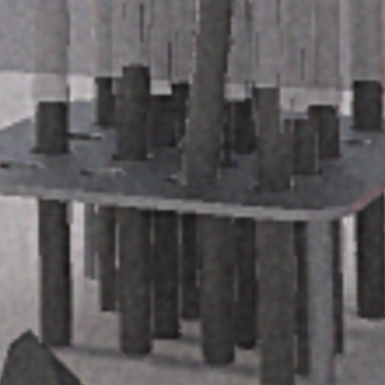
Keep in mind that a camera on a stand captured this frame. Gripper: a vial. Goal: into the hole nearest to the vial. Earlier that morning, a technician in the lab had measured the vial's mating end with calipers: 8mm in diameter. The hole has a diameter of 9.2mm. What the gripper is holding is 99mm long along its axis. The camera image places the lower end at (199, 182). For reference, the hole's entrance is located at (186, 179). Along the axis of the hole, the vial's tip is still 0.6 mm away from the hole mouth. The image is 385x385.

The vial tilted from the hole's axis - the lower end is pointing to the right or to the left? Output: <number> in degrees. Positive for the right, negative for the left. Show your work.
Lower end at (199, 182)
30 mm back along its center line: (213, 40)
If it were straight, that would be at (196, 39)
The difference has a component of 16.4 px to the right
At about 4.81 px/mm, that's 16.4 / 4.81 = 3.4 mm
Its rear end leans asin(3.4 / 30) = 7° that way, so its lower end points to the left
Answer: -7
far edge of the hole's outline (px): (186, 175)
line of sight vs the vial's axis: 80°
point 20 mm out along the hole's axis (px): (184, 85)
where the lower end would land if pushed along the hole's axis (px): (199, 185)
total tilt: 7°
